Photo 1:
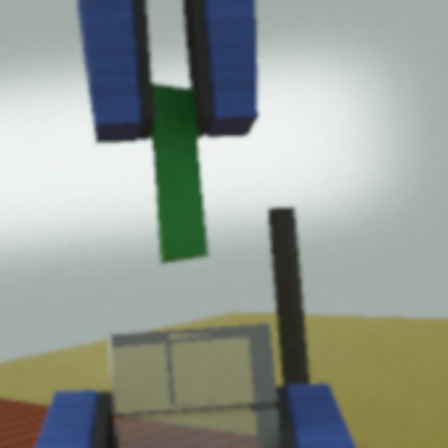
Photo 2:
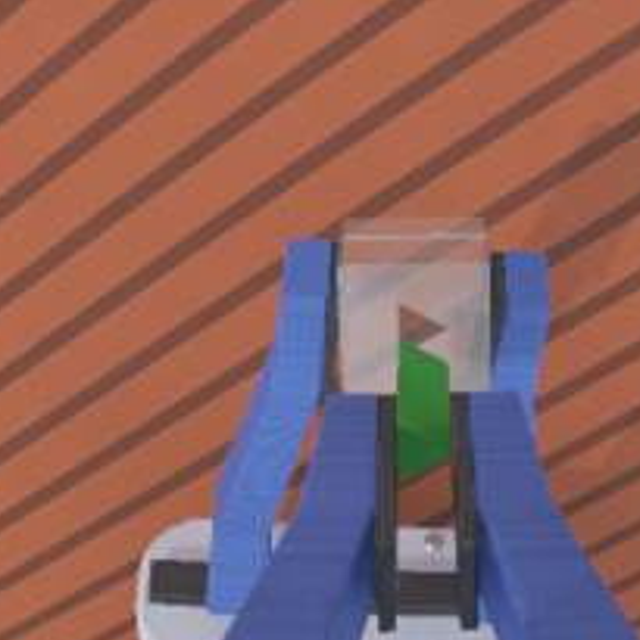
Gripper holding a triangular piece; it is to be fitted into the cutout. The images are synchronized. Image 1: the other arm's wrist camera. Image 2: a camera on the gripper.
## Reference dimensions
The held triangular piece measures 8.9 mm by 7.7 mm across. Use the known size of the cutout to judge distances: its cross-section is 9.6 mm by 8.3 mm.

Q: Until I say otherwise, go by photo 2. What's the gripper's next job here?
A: It's lined up and straight, so push it straight in.
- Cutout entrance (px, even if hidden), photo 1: x=184, y=336
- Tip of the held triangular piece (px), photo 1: x=177, y=258
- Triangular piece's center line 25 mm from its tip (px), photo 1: x=166, y=113
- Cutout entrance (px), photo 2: x=414, y=329
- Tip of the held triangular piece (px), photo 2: x=415, y=362
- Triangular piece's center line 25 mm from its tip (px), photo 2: x=415, y=438
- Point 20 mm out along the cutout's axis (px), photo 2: x=415, y=382
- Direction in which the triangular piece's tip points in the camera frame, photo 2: [-0.03, -0.35, 0.94]
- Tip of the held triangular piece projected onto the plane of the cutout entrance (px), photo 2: x=414, y=329
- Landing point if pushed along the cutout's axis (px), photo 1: x=184, y=336
